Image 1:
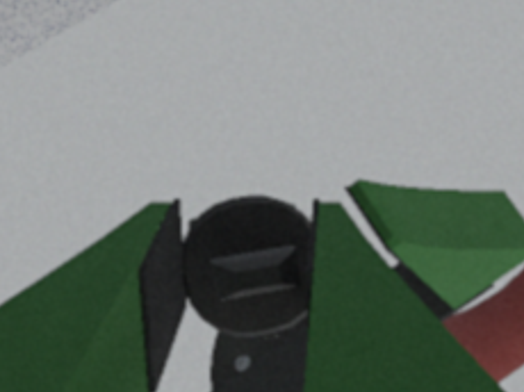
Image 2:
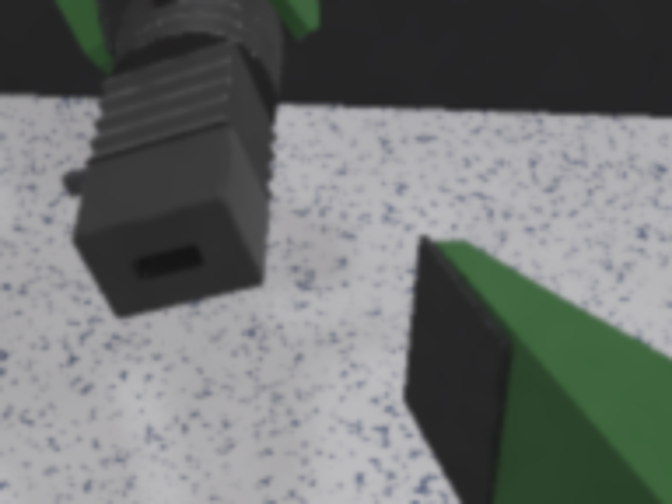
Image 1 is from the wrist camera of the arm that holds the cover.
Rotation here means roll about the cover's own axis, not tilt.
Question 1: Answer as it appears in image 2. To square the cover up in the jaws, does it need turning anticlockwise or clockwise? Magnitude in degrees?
anticlockwise, 9°
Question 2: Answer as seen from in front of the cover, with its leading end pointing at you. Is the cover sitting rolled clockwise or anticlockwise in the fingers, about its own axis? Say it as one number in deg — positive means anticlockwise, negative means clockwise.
-9
